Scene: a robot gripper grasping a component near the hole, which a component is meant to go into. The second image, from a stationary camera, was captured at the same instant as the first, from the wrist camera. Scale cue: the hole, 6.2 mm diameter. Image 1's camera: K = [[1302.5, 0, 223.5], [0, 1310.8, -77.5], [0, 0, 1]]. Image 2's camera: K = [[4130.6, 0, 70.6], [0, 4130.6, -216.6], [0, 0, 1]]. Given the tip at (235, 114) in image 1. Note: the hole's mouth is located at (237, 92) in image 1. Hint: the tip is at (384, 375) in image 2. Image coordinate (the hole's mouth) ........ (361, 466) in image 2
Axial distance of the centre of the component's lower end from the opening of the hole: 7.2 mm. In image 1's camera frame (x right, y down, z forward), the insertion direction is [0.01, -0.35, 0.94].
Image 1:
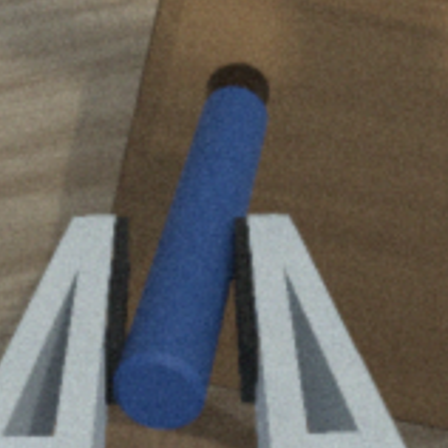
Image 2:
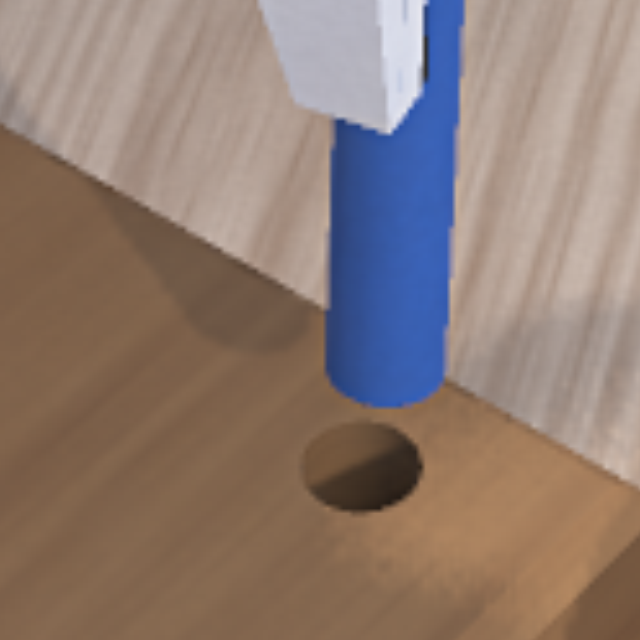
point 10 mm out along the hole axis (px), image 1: (237, 145)
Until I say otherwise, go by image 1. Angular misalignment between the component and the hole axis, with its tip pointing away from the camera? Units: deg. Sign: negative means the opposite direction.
1
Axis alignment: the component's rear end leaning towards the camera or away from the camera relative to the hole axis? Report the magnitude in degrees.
towards, 1°
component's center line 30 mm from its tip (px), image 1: (178, 320)
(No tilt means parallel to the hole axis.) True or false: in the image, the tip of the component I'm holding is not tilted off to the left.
True
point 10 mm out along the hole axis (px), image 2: (353, 328)
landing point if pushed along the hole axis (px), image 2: (389, 473)
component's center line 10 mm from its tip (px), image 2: (391, 215)
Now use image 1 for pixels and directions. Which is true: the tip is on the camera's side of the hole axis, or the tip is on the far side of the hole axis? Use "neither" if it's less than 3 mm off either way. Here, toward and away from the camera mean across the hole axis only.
neither
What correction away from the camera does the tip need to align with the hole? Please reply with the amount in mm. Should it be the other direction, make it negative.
2
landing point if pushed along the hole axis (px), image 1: (235, 77)
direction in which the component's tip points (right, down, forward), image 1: [0.14, -0.34, 0.93]
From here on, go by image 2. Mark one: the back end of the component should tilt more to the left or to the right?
left
